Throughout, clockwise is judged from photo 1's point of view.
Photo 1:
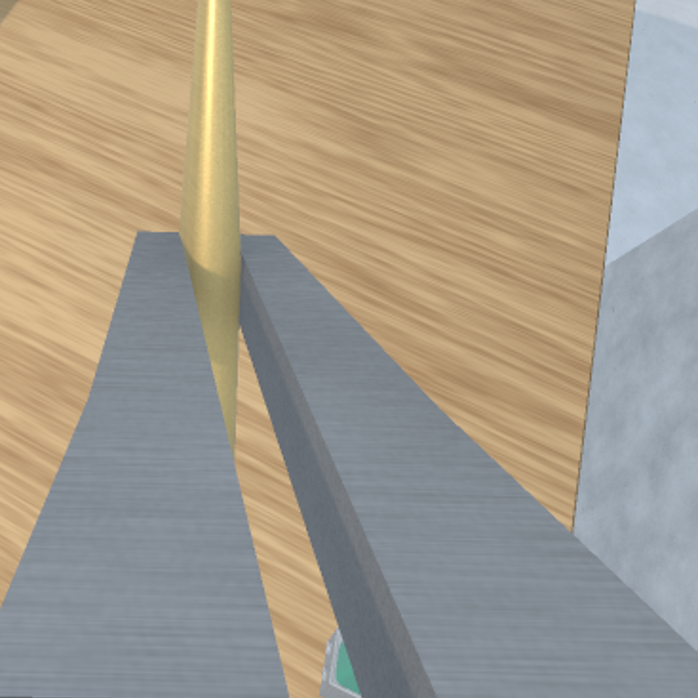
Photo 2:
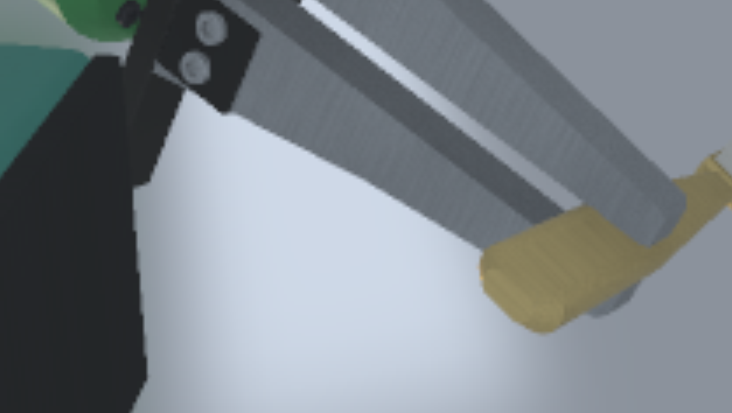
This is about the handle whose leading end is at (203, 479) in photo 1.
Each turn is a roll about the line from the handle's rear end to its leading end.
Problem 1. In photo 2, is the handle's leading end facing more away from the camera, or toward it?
Toward

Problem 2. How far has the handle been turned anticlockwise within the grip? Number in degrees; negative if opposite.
+8

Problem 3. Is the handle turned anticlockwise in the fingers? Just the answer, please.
Yes

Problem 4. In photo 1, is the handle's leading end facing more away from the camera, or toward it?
Away
